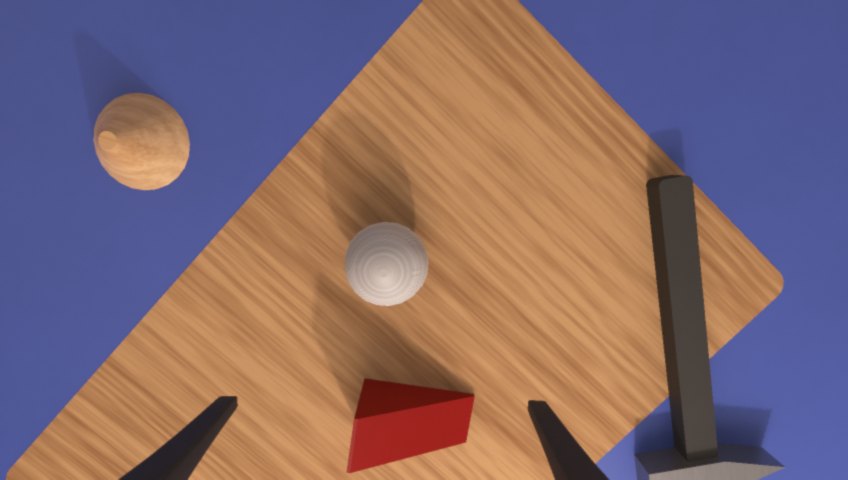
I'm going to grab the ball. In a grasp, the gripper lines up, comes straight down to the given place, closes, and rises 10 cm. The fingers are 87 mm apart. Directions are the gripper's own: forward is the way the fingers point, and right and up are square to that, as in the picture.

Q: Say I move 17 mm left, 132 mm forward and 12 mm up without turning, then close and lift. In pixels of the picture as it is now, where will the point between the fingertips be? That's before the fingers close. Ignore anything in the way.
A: (370, 267)

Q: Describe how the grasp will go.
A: It's held firmly, and lifts cleanly.
